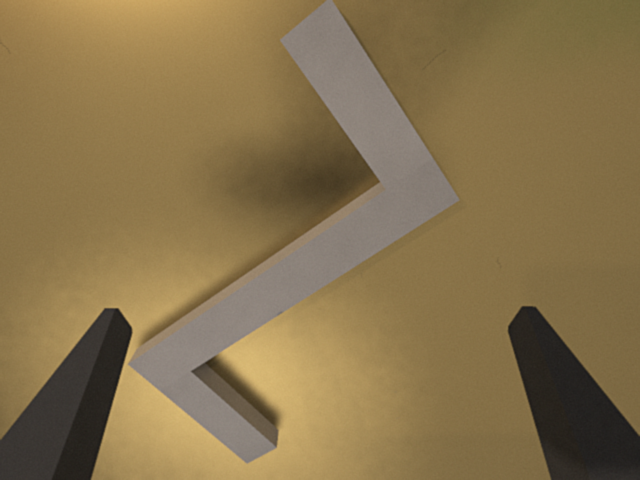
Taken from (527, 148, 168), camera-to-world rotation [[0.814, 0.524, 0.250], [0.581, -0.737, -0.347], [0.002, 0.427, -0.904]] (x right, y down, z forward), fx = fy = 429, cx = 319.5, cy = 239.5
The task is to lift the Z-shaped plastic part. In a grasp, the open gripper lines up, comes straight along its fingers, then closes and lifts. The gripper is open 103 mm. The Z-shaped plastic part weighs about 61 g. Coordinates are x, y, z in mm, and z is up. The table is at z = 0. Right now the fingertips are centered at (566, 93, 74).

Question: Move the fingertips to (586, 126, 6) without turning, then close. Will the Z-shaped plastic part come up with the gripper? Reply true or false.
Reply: true

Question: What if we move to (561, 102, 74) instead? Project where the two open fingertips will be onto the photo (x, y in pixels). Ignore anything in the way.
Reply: (119, 285) and (523, 283)

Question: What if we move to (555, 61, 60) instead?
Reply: (67, 343) and (394, 341)

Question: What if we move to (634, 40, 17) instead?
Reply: (260, 392) and (481, 391)

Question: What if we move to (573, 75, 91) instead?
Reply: (93, 421) and (507, 419)

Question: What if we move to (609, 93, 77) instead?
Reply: (260, 395) and (624, 394)
